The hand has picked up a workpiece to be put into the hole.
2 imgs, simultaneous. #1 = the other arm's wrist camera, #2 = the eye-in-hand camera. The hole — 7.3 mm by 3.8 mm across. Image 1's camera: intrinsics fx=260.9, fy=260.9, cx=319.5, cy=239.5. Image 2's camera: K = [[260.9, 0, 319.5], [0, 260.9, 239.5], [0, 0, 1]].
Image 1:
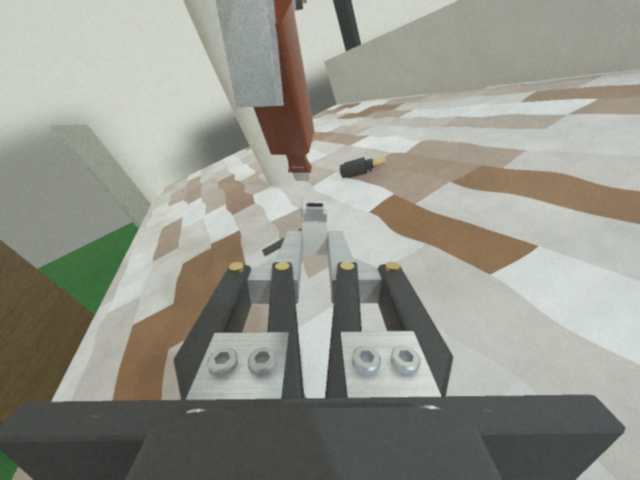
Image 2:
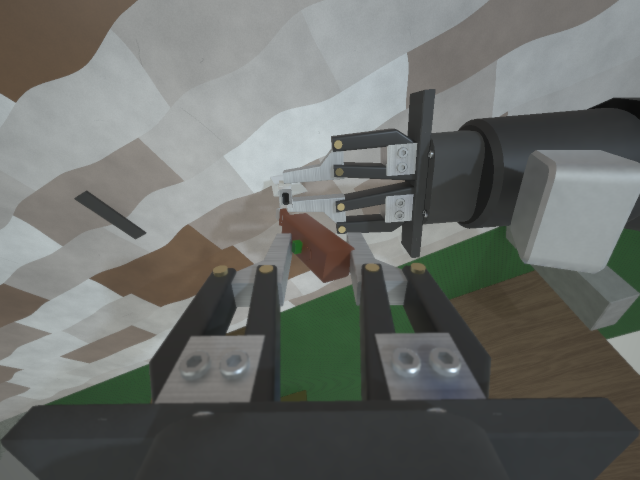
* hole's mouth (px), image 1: (314, 204)
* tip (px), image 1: (302, 178)
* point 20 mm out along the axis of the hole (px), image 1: (314, 156)
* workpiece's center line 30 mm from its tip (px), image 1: (284, 111)
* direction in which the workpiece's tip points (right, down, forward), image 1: [0.13, 0.50, 0.86]
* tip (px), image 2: (278, 213)
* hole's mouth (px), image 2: (285, 198)
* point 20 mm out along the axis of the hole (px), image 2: (286, 209)
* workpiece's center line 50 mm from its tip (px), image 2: (331, 259)
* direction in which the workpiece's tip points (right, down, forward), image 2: [-0.54, -0.44, 0.71]
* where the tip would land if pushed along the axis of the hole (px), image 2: (278, 208)
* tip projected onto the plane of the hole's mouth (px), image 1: (303, 199)

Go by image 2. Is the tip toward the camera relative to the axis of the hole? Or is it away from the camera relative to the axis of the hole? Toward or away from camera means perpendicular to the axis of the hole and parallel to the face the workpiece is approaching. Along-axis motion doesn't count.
away

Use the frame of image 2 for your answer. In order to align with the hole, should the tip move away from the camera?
no

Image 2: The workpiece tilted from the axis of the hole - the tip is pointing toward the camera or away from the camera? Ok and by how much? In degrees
toward, 5 degrees

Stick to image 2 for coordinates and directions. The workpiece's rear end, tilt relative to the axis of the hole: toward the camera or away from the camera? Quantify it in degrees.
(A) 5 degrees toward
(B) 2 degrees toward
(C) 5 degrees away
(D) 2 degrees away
C

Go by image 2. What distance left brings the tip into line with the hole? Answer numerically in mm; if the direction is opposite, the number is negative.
-4.1

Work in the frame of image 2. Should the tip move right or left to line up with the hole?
right

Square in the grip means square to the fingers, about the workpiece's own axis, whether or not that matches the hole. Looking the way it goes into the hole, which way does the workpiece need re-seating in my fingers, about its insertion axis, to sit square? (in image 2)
Counterclockwise

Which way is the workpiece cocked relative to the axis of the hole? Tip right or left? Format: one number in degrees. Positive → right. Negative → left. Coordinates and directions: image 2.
-26

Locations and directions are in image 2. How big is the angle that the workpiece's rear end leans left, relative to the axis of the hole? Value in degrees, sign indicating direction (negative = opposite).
-26

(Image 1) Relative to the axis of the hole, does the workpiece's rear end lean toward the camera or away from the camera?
toward
